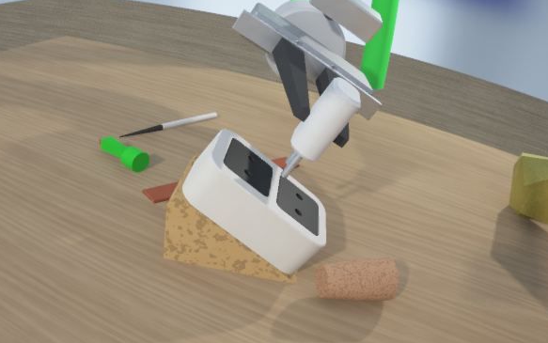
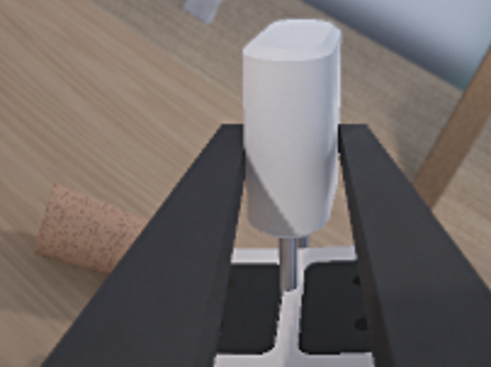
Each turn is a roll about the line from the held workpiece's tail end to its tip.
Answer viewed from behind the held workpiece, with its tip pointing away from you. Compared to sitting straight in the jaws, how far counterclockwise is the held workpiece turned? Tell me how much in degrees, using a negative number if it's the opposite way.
-10

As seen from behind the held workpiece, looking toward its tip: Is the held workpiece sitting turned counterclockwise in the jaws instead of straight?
No

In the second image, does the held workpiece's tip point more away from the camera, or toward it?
Away

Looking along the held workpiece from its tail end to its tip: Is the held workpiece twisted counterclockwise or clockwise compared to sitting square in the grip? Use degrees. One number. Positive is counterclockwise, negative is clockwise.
-10
